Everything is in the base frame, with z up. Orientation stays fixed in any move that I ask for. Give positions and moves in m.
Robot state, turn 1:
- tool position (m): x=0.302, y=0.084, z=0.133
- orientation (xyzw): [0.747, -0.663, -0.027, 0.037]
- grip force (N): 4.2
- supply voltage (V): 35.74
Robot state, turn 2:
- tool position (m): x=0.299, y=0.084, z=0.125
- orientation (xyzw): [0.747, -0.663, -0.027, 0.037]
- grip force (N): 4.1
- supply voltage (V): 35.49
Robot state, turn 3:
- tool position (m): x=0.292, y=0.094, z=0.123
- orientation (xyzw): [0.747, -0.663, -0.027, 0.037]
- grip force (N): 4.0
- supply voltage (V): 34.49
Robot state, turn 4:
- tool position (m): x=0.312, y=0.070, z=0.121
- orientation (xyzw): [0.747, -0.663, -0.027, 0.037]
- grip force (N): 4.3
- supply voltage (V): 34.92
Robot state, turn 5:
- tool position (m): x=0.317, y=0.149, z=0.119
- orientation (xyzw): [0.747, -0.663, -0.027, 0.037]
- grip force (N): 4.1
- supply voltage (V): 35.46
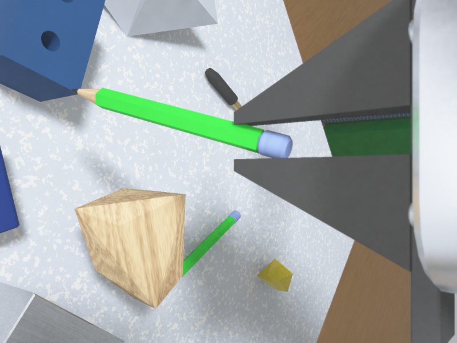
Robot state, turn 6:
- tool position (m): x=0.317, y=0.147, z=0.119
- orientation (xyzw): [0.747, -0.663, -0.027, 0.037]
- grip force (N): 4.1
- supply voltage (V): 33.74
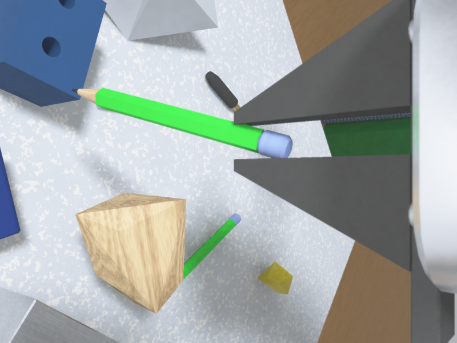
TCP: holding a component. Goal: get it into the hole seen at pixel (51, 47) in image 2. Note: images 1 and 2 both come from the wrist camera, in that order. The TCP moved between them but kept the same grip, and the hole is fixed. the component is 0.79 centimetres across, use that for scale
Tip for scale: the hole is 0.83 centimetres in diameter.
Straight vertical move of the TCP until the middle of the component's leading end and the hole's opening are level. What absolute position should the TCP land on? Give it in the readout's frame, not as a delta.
x=0.317, y=0.147, z=0.102

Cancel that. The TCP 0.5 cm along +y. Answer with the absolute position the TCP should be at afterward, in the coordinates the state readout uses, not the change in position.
x=0.317, y=0.152, z=0.119
